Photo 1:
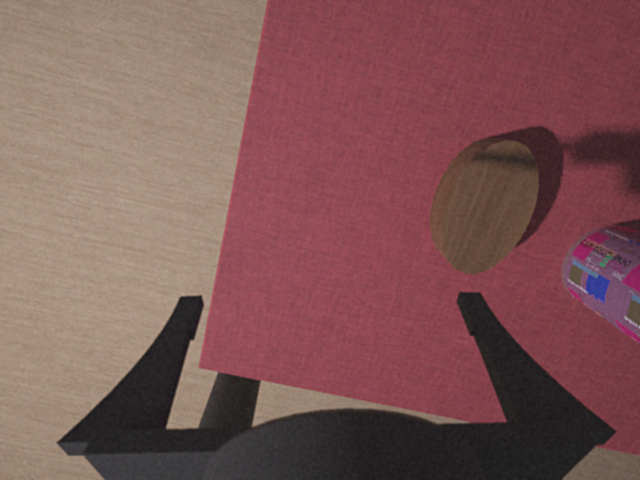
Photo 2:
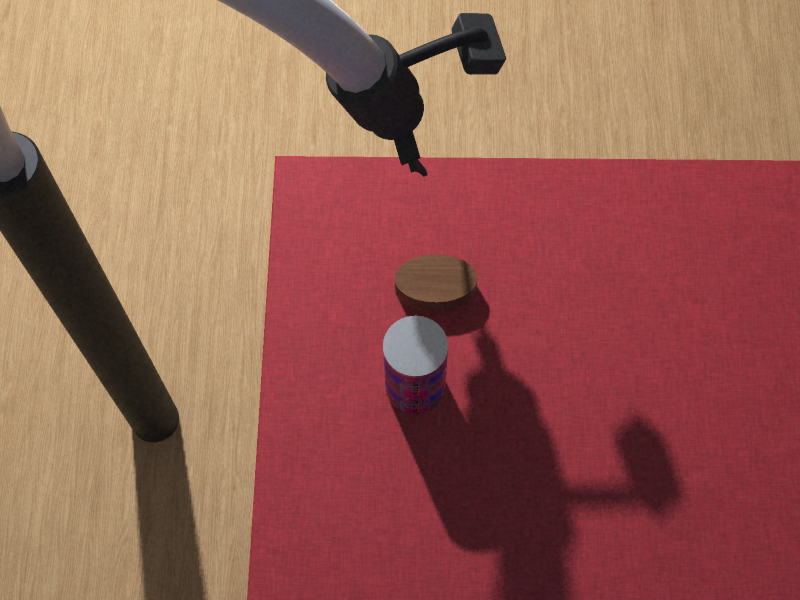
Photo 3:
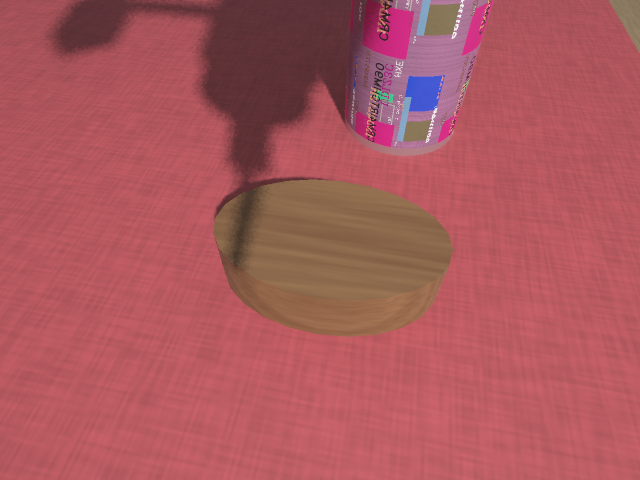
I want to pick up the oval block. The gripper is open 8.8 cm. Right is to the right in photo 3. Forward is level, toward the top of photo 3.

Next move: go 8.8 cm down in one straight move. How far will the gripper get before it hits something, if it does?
All the way
